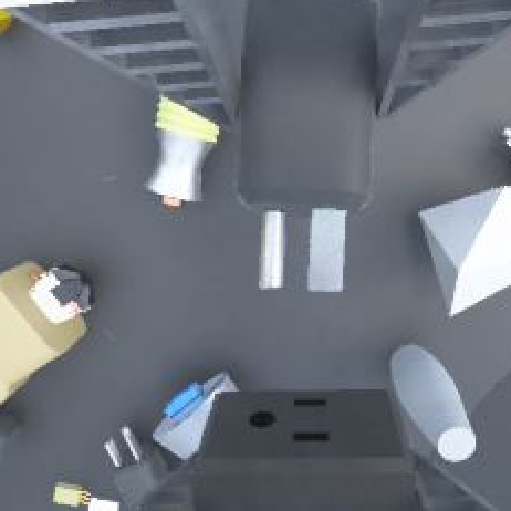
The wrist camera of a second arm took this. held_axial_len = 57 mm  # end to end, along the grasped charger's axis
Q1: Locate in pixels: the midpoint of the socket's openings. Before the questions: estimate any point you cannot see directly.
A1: (287, 418)

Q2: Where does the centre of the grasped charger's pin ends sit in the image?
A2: (299, 290)

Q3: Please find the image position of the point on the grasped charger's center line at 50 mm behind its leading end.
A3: (309, 47)

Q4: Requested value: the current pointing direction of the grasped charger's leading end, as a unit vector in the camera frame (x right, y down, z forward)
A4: [-0.04, 1.00, 0.01]

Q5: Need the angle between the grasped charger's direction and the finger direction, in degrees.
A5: 78°

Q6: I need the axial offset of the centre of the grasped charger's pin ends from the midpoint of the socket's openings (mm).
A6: 30.9 mm

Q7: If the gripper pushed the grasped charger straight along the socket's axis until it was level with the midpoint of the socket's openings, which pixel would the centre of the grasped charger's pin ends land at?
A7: (303, 415)

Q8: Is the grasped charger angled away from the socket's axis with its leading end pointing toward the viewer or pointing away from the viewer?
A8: Toward

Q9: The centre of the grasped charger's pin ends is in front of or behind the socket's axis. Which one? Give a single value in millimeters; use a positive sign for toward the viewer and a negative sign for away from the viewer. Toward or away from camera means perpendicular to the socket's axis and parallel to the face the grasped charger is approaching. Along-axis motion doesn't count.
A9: -1.2

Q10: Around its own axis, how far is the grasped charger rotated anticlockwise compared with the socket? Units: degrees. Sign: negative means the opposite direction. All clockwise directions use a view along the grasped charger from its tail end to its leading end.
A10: +1

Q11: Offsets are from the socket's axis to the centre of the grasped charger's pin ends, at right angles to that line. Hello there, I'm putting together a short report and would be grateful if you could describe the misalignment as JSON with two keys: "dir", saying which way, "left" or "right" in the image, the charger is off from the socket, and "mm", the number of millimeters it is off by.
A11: {"dir": "right", "mm": 3.6}

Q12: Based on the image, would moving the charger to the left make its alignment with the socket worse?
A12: No

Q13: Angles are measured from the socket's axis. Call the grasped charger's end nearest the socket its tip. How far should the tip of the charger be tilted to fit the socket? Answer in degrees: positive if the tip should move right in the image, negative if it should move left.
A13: +5°

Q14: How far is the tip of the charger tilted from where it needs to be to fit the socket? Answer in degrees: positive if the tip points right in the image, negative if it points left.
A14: -5°
